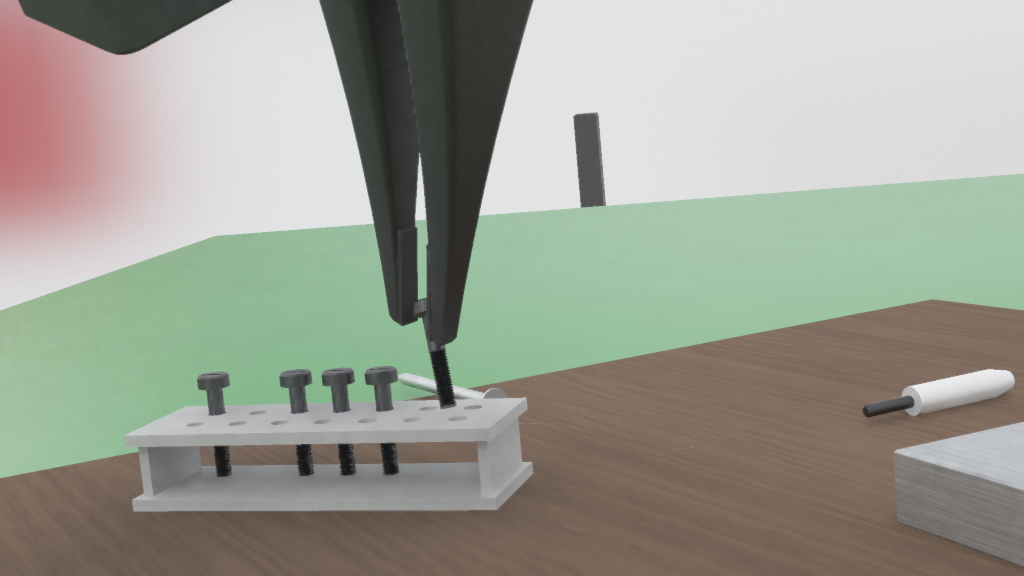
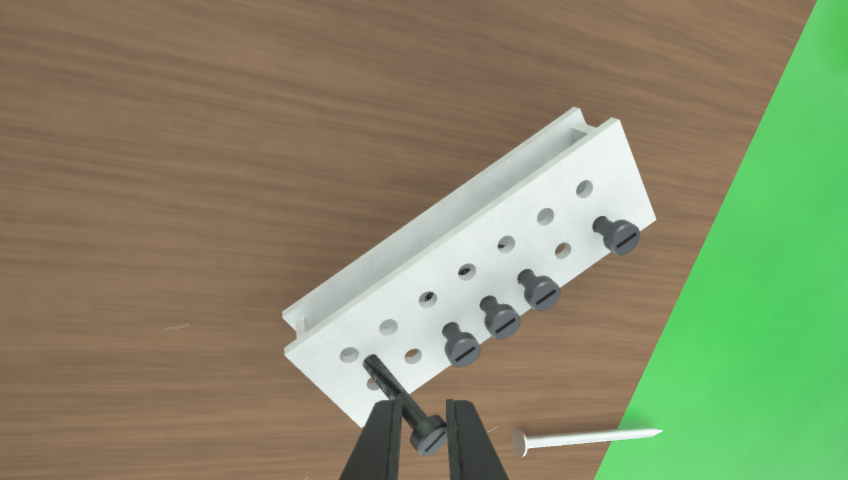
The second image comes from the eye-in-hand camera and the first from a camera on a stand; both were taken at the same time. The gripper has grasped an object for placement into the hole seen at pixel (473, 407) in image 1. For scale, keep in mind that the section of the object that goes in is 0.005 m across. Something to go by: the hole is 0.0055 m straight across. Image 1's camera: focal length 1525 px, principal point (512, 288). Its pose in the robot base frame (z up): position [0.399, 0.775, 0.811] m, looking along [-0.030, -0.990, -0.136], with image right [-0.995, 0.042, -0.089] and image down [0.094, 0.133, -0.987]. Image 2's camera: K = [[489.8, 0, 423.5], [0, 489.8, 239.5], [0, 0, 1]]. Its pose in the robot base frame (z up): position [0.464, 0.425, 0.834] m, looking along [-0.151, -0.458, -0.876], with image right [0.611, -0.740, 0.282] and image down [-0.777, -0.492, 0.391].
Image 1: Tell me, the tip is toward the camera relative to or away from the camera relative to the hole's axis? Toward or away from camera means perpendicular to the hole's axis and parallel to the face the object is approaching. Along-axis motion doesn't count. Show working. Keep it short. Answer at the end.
Image 1: tip at (448, 407), hole at (473, 407)
Image 2: tip at (369, 360), hole at (375, 382)
Let g be the gap along the axis, d the offset away from image 1's camera, and s the offset to the right in image 1
s ≈ -6.9 mm
In image 1 it looks 0.7 mm out along the axis: 0.98 g + 0.21 d = 0.7
In image 2 it looks 0.2 mm across the axis (right is positive): 0.65 d - 0.76 s = 0.2
Solving: g = 2.4 mm, d = -7.8 mm
=> toward
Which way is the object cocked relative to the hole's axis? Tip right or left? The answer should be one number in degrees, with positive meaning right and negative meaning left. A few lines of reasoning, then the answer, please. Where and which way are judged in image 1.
Tip at (448, 407)
10 mm back along its center line: (441, 372)
If it were straight, that would be at (445, 372)
The difference has a component of 3.6 px left
At about 3.58 px/mm, that's 3.6 / 3.58 = 1.0 mm
Its rear end leans asin(1.0 / 10) = 6° that way, so its tip points right
=> 6
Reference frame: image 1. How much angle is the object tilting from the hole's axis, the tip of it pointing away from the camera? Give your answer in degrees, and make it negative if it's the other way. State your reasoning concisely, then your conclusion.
If it were straight, the object would be seen about 78° from end-on
It's seen about 98° from end-on
Its rear end leans 98 - 78 = 20° away from the camera, so its tip points toward the camera
=> -20
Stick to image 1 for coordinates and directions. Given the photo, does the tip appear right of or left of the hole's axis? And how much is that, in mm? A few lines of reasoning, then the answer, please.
Tip at (448, 407), hole at (473, 407)
Gap along the axis ≈ 2.5 mm
Pushed straight in, it lands at (449, 415)
Its miss has a component of 24.3 px left
Scale that way ≈ 3.54 px/mm
Offset = 24.3 / 3.54 = 6.9 mm
=> left, 6.9 mm
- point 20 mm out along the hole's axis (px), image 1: (466, 338)
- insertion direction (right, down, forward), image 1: [0.09, 0.99, 0.14]
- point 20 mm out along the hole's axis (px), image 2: (390, 432)
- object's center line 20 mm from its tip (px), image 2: (409, 409)
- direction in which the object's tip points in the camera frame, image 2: [-0.58, -0.45, 0.68]
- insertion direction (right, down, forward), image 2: [-0.28, -0.39, 0.88]
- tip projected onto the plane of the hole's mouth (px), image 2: (368, 355)
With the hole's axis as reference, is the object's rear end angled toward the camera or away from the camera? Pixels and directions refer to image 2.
away
